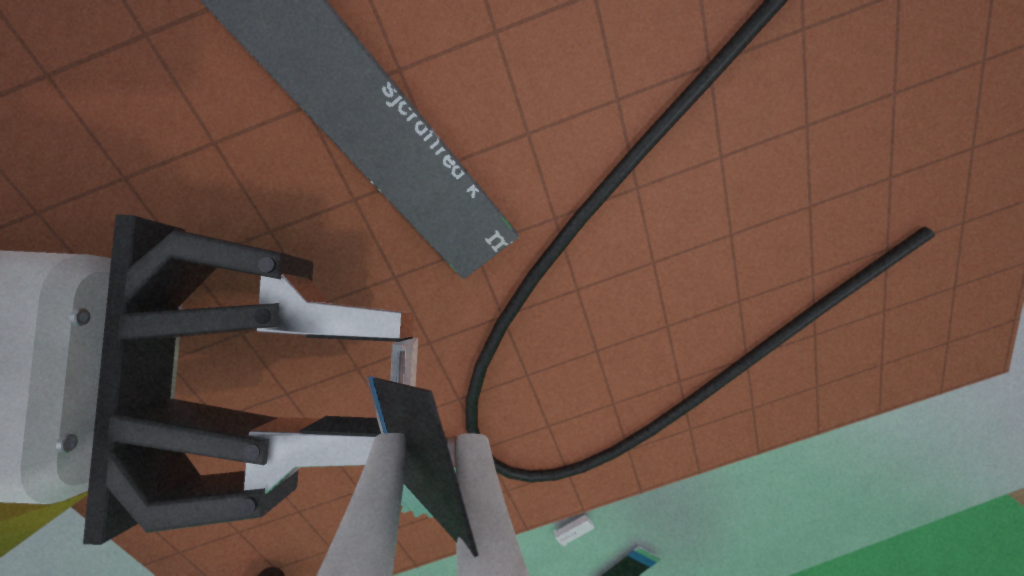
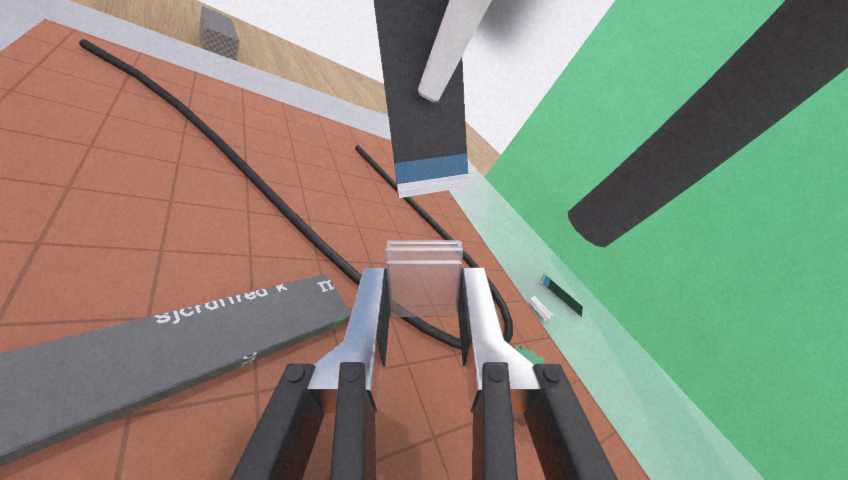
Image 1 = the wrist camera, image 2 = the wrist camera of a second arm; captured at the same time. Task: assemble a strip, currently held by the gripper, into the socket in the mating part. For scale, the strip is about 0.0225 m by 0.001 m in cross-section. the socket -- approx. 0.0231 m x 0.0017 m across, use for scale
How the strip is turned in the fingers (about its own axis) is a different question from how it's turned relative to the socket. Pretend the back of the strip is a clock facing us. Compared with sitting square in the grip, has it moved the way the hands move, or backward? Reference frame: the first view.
It has moved backward, 20°.
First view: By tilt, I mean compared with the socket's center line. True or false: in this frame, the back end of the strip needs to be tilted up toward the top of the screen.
False
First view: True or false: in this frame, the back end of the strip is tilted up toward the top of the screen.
True
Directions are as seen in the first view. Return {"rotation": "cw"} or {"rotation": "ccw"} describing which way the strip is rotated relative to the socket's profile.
{"rotation": "ccw"}
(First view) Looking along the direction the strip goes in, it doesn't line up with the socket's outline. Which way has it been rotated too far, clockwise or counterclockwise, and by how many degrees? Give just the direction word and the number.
counterclockwise 19
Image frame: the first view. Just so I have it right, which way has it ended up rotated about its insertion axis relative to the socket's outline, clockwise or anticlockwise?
Anticlockwise
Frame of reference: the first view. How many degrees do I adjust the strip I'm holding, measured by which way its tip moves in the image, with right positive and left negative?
16°
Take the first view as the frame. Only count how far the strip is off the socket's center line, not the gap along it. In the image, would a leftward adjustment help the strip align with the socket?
No
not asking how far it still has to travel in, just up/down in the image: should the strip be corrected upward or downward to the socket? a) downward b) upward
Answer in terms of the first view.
b
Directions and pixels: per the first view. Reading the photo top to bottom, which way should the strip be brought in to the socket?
Toward the top
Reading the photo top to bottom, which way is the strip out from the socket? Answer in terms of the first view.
Toward the bottom
